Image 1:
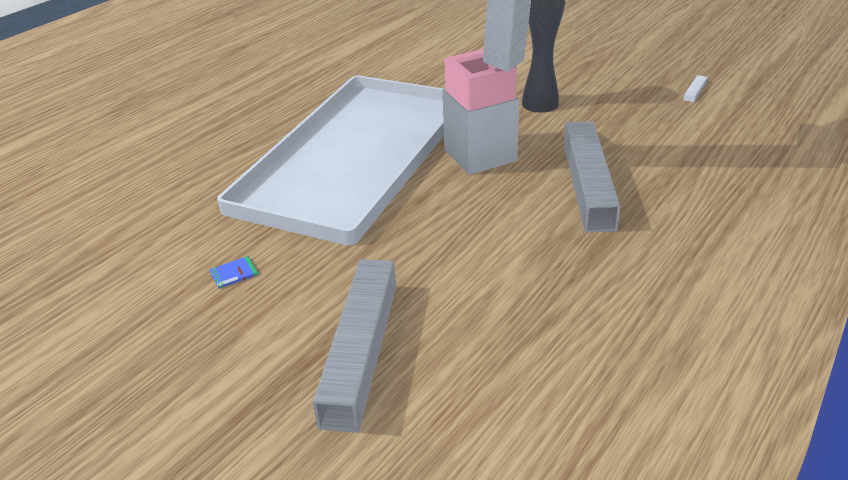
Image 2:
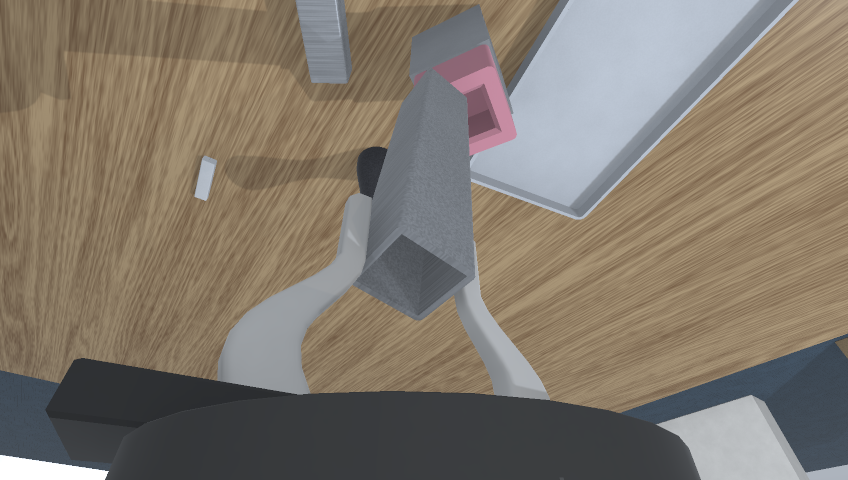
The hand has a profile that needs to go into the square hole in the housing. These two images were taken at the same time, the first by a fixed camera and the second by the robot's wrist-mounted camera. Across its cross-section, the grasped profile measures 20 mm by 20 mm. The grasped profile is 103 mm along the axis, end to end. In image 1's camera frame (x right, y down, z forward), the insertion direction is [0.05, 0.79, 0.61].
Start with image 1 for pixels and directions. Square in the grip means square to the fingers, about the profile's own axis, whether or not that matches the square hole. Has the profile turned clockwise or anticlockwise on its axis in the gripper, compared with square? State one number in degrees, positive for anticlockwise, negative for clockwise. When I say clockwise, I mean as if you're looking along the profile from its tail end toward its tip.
-9
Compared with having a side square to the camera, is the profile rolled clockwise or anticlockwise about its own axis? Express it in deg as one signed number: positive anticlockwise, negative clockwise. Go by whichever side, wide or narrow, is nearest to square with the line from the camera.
-31
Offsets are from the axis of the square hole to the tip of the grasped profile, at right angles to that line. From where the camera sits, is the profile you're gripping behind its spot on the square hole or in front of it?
In front
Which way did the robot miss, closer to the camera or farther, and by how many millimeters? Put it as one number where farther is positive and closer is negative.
-10.1 mm
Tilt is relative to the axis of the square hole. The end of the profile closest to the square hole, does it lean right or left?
It leans left.
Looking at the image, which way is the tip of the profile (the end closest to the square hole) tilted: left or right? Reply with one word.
left
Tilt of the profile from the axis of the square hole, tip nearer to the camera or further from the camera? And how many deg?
7° further
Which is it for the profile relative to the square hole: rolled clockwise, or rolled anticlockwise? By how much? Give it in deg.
27° anticlockwise
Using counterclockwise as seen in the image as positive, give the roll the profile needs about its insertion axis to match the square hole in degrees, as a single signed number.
-27
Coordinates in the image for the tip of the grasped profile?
(503, 60)
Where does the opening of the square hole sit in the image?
(480, 62)
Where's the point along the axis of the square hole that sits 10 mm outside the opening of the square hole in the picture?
(480, 48)
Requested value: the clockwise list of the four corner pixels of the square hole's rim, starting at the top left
(459, 60), (486, 53), (501, 64), (473, 71)
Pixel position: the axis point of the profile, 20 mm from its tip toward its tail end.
(506, 32)
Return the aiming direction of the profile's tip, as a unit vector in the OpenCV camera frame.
[-0.01, 0.71, 0.70]
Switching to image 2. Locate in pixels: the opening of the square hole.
(466, 119)
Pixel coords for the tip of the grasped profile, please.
(433, 102)
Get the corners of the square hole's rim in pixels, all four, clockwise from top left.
(435, 108), (481, 89), (496, 130), (453, 146)
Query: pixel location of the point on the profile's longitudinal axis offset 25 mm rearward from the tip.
(430, 127)
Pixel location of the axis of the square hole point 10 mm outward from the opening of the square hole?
(467, 131)
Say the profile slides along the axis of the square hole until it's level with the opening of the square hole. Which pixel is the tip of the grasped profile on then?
(433, 95)
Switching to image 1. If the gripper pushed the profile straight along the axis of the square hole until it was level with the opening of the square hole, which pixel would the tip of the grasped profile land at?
(503, 68)
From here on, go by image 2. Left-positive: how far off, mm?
13.1 mm
